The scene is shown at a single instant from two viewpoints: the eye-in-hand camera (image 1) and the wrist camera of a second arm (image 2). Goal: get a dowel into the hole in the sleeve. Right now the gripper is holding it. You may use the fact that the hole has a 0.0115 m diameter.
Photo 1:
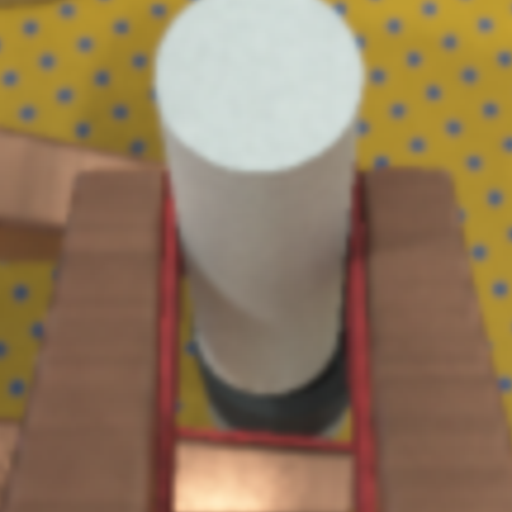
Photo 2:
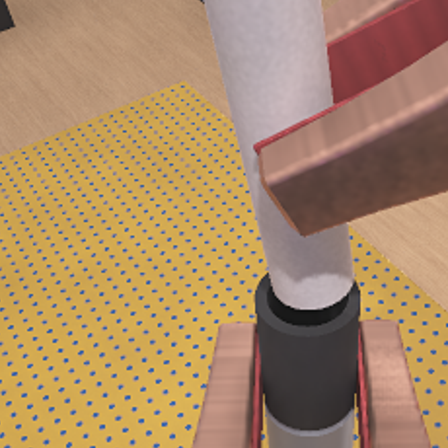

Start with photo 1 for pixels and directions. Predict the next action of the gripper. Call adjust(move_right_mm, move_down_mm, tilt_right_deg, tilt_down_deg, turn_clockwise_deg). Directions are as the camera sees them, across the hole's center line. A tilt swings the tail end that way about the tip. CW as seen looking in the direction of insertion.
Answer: adjust(1.3, -0.7, 1, 7, 0)
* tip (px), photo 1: (267, 324)
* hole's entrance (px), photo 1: (282, 325)
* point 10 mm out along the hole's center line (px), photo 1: (283, 303)
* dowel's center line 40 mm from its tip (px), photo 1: (260, 135)
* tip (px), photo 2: (312, 278)
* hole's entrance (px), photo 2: (307, 295)
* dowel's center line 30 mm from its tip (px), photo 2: (277, 83)
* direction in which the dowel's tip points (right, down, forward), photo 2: [0.14, 0.67, 0.73]
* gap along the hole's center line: 4.6 mm
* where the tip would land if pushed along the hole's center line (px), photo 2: (313, 302)
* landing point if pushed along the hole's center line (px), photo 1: (266, 333)
